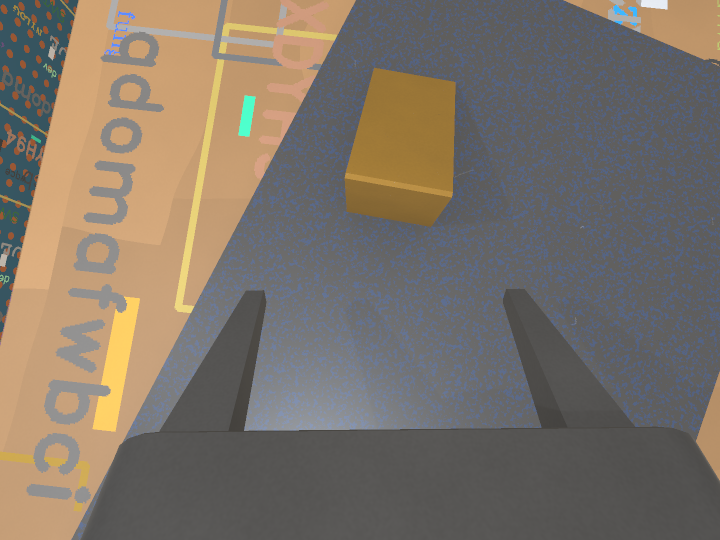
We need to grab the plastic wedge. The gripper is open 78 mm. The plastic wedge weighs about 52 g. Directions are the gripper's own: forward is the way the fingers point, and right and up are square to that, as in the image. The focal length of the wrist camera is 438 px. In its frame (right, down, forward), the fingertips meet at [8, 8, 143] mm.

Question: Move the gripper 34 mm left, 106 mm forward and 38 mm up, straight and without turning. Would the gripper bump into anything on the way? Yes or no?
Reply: Yes
